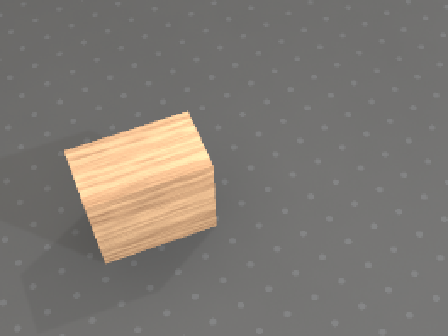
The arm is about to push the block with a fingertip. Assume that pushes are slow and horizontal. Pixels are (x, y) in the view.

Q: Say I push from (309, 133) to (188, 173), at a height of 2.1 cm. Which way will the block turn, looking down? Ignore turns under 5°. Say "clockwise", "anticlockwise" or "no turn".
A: no turn
